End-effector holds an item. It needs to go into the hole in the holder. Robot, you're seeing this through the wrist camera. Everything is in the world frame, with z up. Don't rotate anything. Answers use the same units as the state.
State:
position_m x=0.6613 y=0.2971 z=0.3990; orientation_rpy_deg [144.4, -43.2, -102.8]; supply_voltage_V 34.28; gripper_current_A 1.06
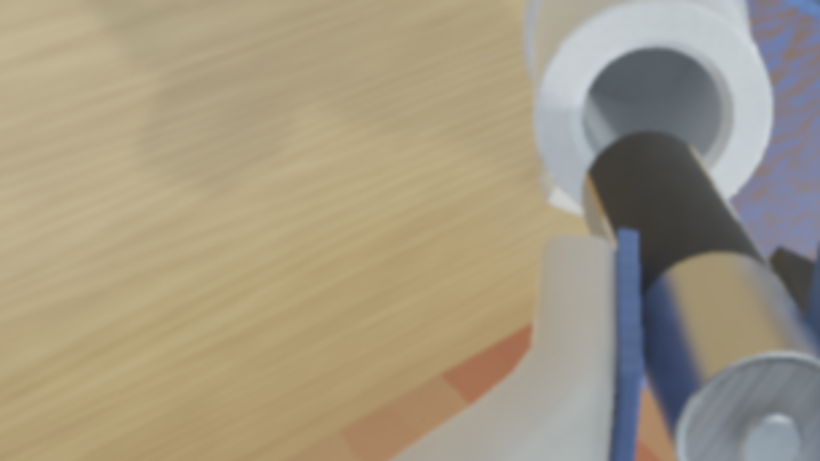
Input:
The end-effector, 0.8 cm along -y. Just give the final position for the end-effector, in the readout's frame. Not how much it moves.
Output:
x=0.6613 y=0.2891 z=0.3990
